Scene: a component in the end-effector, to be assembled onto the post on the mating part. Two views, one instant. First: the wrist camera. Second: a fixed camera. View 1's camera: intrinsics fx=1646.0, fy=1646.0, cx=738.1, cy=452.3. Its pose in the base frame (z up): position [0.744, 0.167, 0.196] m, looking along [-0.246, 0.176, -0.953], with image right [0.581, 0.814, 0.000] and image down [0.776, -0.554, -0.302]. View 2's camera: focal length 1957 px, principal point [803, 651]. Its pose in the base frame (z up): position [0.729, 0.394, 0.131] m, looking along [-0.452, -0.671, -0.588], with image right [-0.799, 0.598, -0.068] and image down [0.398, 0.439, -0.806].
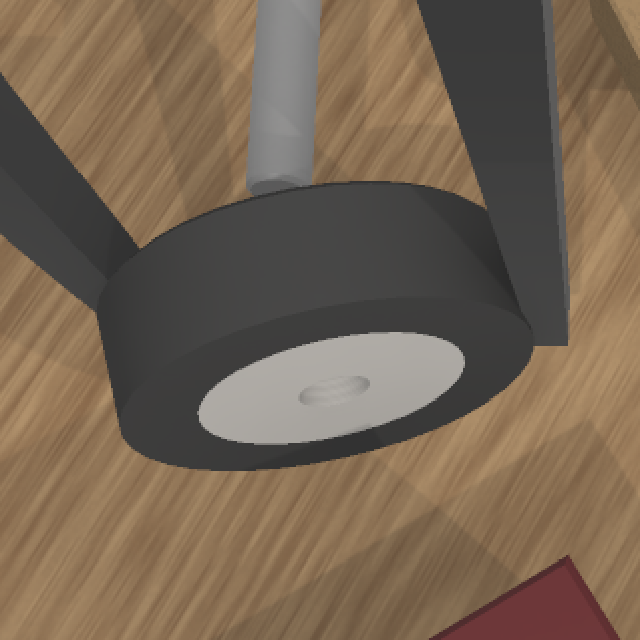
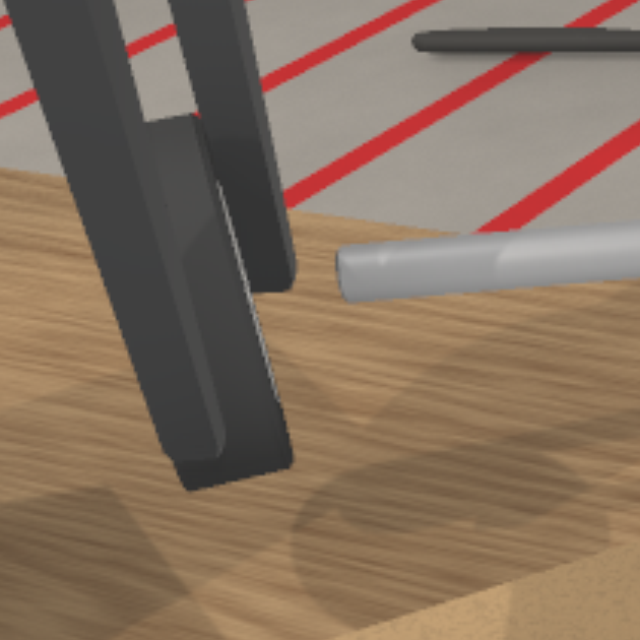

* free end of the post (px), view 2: [341, 274]
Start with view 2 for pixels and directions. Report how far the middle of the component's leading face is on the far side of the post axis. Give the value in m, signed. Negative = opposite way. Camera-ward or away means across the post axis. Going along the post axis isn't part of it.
-0.0036
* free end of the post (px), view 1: [278, 192]
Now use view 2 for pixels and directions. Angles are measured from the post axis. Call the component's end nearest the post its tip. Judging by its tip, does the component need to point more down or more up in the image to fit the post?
down
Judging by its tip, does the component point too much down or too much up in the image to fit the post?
up
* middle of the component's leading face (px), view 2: [248, 293]
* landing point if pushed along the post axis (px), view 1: [311, 190]
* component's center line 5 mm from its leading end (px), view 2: [208, 301]
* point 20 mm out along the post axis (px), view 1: [268, 359]
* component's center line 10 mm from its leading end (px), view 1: [327, 362]
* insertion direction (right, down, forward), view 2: [1.00, -0.09, 0.00]
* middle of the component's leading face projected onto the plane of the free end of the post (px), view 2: [336, 285]
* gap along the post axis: 0.0110 m
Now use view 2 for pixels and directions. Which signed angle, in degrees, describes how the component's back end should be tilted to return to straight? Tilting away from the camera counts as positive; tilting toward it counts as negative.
+13°
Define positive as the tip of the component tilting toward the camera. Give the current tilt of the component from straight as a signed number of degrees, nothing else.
-13
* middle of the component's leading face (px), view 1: [307, 280]
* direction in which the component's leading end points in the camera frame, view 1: [-0.29, -0.92, 0.27]
